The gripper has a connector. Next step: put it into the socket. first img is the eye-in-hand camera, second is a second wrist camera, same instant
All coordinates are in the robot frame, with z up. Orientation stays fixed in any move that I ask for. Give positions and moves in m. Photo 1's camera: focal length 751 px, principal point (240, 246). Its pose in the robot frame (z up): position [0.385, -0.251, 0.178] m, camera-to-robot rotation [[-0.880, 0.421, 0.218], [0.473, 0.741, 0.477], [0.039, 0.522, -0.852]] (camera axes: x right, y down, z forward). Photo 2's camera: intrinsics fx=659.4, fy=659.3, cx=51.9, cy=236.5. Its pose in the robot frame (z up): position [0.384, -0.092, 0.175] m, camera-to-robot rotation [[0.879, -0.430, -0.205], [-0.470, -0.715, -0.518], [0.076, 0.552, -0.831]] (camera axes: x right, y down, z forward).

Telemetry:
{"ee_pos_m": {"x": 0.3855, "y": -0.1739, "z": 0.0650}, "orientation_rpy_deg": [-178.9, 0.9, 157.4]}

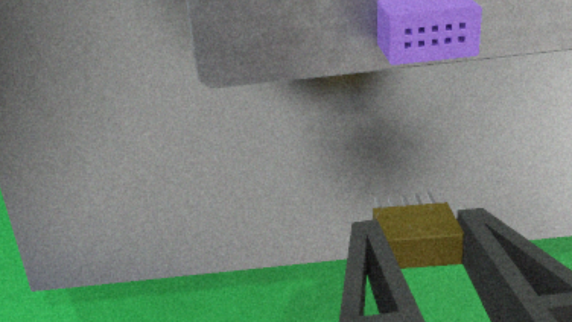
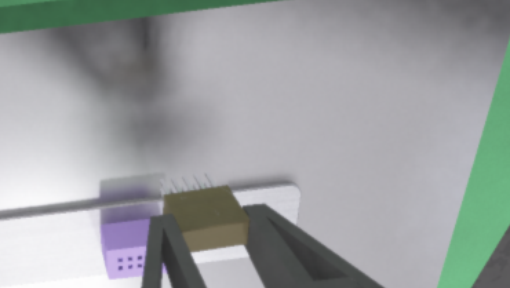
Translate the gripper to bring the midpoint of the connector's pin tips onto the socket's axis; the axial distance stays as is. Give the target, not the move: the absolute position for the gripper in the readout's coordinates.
{"x": 0.3669, "y": -0.1973, "z": 0.0650}
